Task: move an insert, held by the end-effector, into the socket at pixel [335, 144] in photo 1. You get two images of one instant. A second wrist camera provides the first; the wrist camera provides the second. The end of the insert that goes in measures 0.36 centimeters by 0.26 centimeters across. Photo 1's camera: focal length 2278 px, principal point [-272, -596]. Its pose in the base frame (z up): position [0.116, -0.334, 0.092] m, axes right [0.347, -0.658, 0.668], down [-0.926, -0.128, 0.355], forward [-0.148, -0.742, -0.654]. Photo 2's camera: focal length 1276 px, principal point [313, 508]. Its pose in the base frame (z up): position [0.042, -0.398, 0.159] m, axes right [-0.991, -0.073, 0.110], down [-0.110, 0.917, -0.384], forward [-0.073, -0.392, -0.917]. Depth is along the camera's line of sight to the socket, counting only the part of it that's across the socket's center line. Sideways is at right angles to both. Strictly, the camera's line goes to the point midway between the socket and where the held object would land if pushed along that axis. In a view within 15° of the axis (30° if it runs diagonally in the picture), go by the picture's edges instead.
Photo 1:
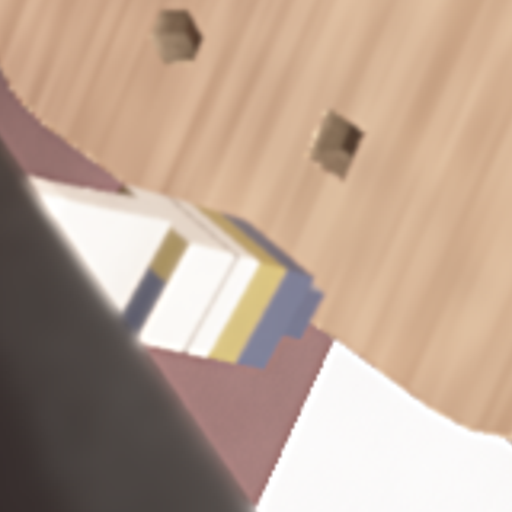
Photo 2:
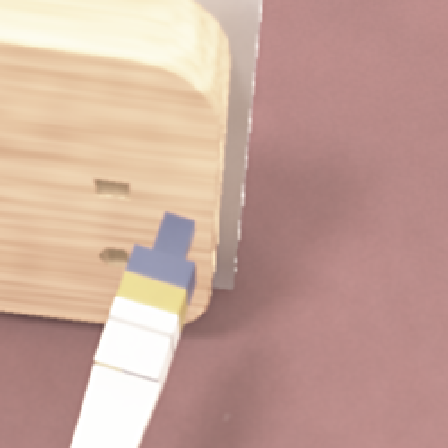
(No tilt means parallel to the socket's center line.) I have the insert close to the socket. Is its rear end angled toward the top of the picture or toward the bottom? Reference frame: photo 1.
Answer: Top
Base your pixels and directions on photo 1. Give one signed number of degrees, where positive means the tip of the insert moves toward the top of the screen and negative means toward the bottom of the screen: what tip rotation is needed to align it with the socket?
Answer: 17
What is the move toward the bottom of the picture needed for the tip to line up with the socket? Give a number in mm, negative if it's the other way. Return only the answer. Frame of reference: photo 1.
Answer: -9.2
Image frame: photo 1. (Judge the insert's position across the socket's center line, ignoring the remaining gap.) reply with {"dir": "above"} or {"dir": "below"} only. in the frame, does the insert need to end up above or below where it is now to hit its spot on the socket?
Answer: {"dir": "above"}
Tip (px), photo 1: [300, 304]
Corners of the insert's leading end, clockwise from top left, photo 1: [298, 270], [326, 293], [301, 339], [273, 315]
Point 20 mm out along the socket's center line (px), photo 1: [192, 179]
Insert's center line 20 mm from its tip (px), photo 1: [121, 259]
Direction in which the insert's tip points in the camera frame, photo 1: [0.71, 0.38, 0.59]
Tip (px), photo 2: [180, 220]
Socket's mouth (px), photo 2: [112, 189]
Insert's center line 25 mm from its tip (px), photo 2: [111, 427]
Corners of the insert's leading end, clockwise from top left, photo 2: [165, 210], [195, 220], [196, 229], [166, 220]
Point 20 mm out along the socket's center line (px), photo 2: [88, 337]
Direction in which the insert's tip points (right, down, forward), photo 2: [0.28, -0.94, 0.19]
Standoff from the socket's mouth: 6.3 mm
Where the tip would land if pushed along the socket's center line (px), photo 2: [187, 174]
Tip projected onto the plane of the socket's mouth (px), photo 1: [342, 289]
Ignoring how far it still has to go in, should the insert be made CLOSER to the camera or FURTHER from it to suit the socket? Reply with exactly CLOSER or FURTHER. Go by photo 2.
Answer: FURTHER
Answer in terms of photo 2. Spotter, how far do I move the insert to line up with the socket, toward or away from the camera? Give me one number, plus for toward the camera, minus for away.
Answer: -5.4 mm
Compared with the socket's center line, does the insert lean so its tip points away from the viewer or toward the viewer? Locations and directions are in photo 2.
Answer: Toward
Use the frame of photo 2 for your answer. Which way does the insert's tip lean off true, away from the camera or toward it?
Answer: Toward
